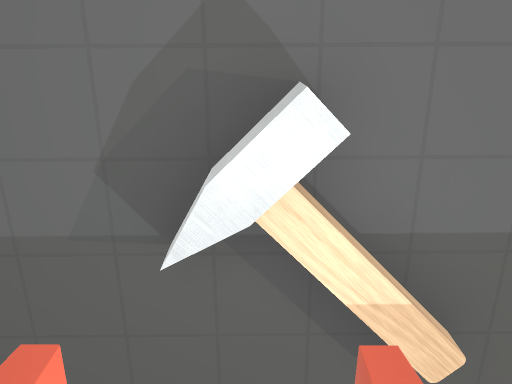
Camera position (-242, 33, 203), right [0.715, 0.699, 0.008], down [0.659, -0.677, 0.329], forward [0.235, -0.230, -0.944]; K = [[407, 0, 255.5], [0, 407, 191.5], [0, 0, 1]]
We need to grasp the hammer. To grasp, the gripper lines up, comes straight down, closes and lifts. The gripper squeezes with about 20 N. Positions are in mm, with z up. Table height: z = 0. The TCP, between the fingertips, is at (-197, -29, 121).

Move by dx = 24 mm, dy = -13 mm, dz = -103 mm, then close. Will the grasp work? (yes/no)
no

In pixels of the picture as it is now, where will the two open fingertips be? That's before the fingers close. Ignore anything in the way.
(177, 260) and (320, 261)

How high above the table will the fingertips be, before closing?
17 mm

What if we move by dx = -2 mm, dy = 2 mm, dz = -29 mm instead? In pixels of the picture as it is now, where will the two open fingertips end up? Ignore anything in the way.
(102, 295) and (334, 296)

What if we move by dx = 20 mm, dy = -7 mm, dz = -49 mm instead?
(152, 314) and (344, 315)

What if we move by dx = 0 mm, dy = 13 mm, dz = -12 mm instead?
(111, 310) and (381, 311)
